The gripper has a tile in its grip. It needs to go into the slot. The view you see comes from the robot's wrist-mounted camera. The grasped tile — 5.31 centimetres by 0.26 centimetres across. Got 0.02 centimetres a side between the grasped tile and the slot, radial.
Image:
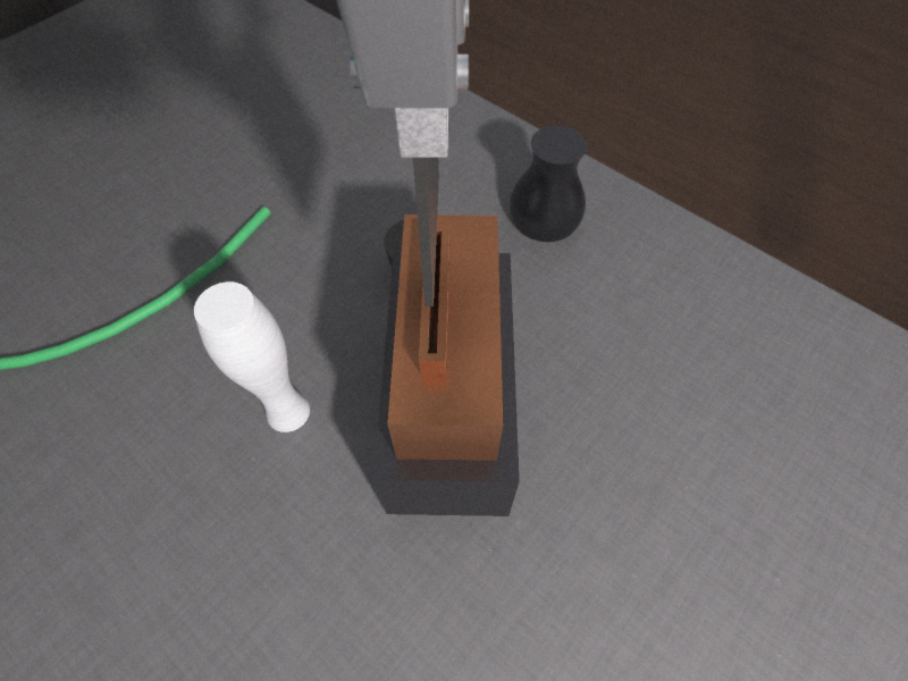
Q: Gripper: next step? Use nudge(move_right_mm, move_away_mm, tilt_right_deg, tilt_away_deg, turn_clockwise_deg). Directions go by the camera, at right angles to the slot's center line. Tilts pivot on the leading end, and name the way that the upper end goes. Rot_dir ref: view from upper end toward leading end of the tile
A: nudge(0.0, 0.0, 0, 0, 0)
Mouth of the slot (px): (435, 287)
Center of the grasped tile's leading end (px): (432, 237)
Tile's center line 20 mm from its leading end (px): (430, 191)
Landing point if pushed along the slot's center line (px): (435, 287)
